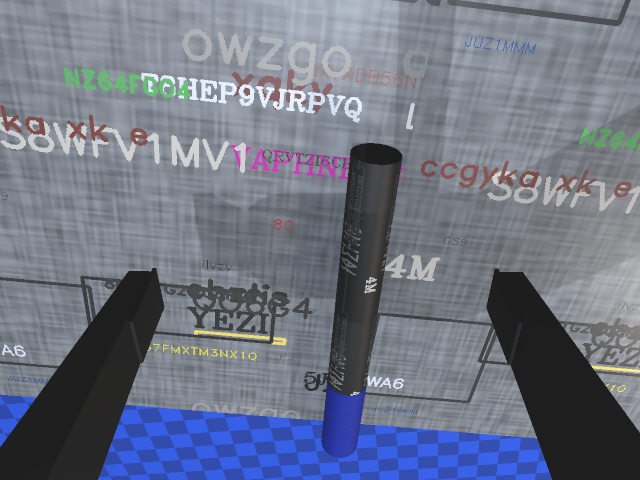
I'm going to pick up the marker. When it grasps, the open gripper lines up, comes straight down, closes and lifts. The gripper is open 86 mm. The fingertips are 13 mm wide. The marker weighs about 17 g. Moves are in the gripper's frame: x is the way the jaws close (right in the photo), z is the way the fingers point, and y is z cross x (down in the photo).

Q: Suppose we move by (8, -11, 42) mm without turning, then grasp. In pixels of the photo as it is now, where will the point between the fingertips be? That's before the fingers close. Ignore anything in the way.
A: (349, 177)

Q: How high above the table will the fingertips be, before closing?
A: 7 mm

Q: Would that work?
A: Yes.
